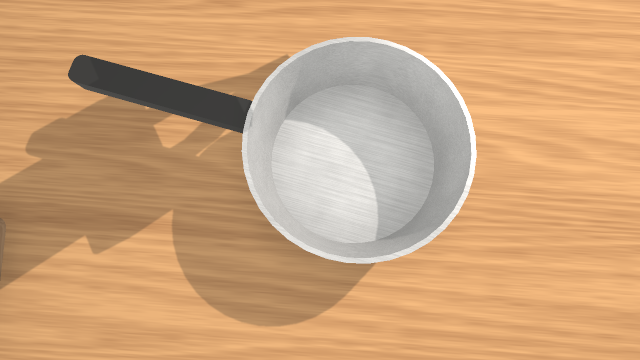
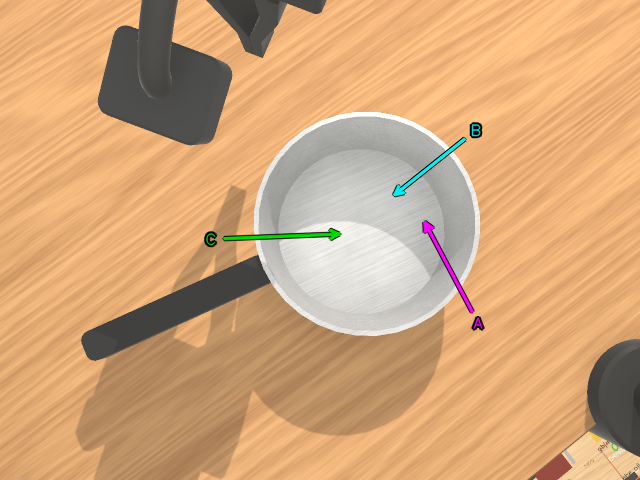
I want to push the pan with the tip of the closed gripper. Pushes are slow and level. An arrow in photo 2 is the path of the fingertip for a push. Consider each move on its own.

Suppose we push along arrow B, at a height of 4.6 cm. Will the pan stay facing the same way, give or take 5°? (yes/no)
yes

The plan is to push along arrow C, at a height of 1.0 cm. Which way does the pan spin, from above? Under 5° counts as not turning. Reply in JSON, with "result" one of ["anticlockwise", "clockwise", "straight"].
{"result": "straight"}
